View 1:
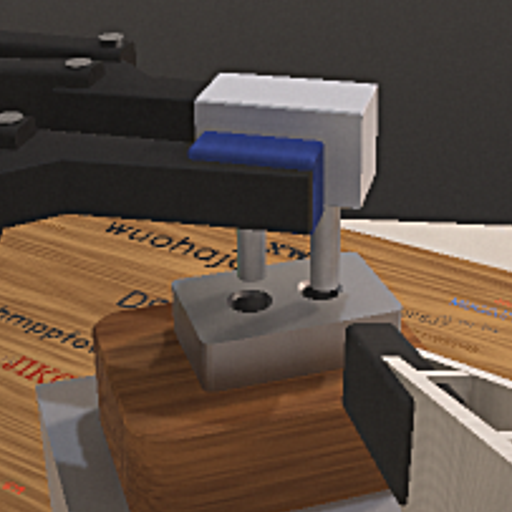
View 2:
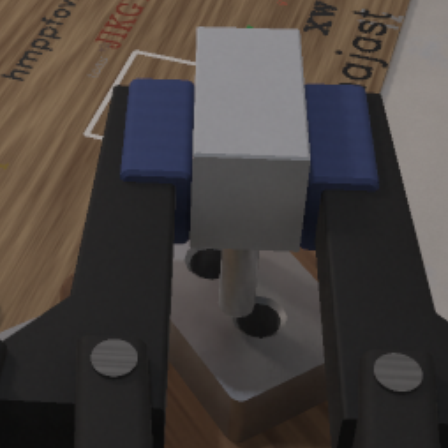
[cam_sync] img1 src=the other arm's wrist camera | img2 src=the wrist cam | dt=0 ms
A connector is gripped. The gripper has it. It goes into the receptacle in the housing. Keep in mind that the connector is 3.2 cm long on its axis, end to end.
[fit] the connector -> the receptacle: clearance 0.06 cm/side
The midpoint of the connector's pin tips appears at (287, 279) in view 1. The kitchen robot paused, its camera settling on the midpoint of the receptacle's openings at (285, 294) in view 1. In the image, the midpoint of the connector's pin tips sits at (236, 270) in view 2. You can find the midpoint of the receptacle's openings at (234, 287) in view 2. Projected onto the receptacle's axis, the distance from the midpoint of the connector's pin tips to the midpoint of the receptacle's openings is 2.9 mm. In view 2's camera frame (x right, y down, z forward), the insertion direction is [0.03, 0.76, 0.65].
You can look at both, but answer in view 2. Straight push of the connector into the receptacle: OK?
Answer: Not yet. Roll the connector 33.1 degrees counterclockwise, as seen from its rear end. Then push it straight in.
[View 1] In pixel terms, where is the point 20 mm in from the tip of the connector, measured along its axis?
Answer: (287, 164)
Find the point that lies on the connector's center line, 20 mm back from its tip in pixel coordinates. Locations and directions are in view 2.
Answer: (244, 161)
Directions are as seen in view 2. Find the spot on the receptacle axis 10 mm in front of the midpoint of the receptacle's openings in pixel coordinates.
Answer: (238, 236)
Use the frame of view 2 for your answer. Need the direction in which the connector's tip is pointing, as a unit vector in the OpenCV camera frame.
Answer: [0.03, 0.76, 0.65]
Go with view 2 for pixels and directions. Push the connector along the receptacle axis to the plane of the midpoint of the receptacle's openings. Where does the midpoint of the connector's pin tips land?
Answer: (235, 285)
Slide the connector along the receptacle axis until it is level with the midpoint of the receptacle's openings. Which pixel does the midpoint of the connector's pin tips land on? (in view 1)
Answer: (287, 295)
